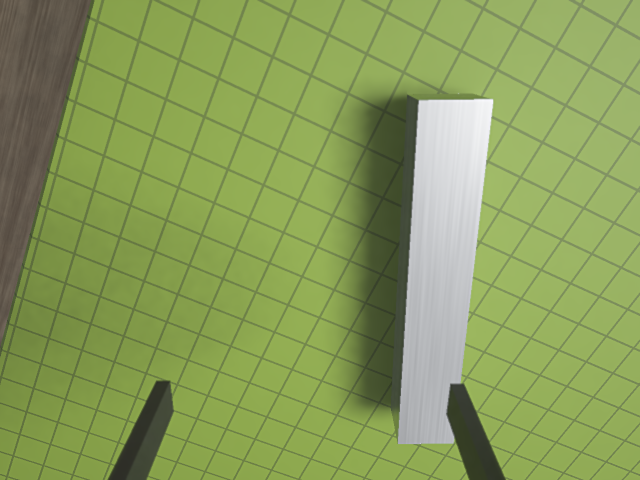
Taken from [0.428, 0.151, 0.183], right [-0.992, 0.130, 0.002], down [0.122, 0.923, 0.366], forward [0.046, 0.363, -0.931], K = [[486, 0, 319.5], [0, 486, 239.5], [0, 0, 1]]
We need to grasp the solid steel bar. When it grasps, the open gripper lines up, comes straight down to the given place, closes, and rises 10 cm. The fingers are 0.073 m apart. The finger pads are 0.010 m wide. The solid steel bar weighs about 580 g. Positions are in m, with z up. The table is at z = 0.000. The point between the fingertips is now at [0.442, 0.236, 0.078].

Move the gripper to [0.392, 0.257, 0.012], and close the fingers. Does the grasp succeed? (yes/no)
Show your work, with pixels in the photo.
Open fingertips: [352, 315] and [533, 317]
Their height above the table: 0.012 m
Way in: clear.
The fingers overlap it by 0.010 m from their tips.
Width at the pads: 0.023 m
Once gripped, the pads press on it head-on.
Weight: about 580 g
Center of mass: [432, 282], 0.015 m horizontally from the middle of where it's gripped
The pads can hold that.
Answer: yes

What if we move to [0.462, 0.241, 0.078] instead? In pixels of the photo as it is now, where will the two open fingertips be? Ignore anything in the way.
[105, 420] and [373, 422]

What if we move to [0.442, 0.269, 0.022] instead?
[232, 370] and [415, 371]
